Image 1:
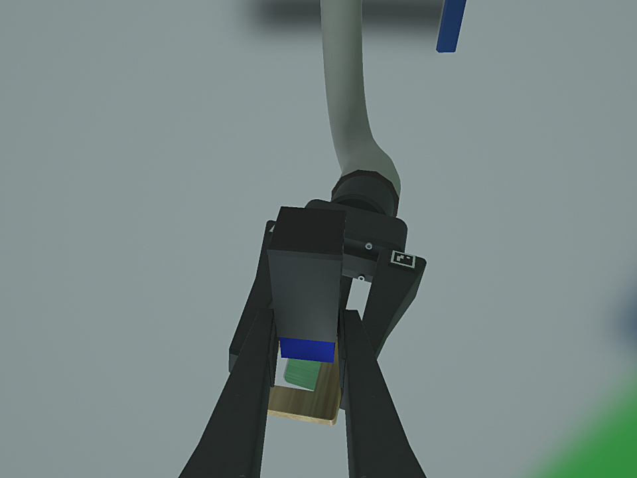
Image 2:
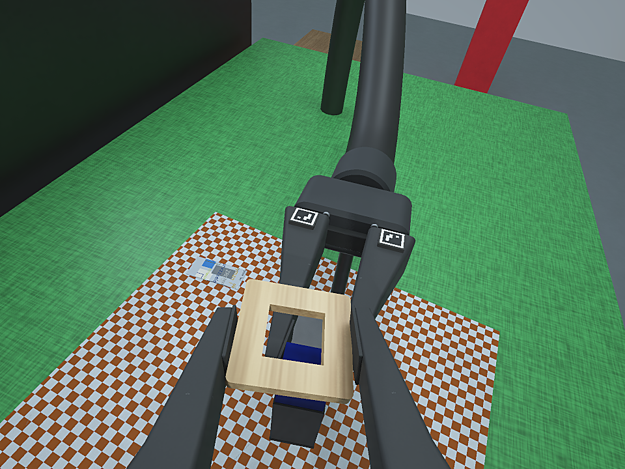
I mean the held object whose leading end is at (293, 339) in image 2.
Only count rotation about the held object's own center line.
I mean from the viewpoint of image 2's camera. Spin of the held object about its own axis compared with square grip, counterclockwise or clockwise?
clockwise
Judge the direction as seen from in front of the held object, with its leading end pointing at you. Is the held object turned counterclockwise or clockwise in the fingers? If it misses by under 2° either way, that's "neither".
counterclockwise
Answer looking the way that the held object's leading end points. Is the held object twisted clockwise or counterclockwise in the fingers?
clockwise
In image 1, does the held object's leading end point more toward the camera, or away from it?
toward
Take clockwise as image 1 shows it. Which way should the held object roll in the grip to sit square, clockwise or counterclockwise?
clockwise
